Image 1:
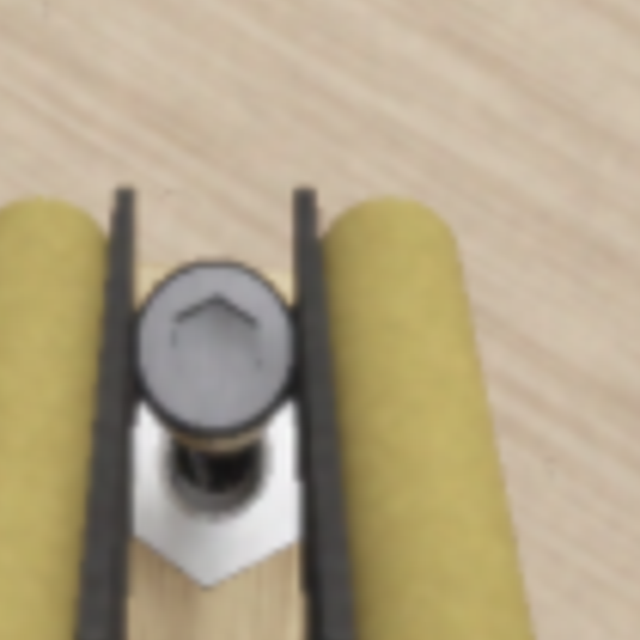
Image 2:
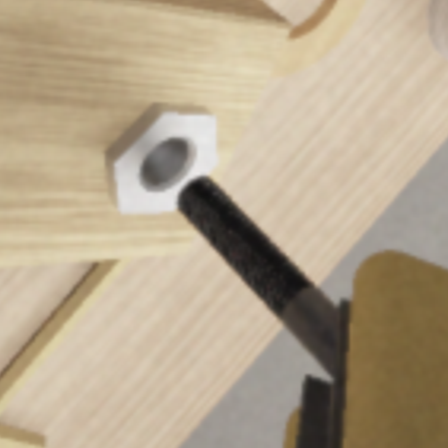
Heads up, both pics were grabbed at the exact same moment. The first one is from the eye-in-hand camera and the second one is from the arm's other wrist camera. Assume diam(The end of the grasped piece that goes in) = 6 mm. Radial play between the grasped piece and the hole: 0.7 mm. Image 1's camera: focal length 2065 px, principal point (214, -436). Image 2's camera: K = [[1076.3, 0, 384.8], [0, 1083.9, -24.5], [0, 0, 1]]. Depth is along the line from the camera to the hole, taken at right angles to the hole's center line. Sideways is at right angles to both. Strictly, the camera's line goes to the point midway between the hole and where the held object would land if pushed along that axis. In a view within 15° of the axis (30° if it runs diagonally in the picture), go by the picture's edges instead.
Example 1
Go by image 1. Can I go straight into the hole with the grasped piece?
Yes. It's lined up and straight, so guide it straight in.
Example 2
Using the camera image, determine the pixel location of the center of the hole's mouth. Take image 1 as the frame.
(215, 457)
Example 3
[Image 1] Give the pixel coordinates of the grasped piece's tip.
(214, 450)
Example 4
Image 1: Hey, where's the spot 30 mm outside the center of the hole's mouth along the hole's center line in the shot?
(213, 395)
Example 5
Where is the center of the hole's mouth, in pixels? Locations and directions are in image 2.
(168, 164)
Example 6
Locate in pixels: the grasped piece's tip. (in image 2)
(194, 193)
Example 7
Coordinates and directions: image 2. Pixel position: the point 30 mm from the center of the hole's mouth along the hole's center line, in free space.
(306, 308)
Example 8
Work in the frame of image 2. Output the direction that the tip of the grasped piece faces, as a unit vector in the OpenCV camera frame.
[-0.65, -0.45, 0.61]
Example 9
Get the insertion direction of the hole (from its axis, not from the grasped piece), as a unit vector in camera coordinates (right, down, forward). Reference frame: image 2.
[-0.65, -0.45, 0.61]
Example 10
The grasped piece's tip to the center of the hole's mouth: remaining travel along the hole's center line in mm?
7 mm
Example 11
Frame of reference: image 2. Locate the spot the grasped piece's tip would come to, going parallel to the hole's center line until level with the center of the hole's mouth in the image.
(166, 164)
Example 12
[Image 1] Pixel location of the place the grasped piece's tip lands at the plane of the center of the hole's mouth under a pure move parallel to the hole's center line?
(215, 461)
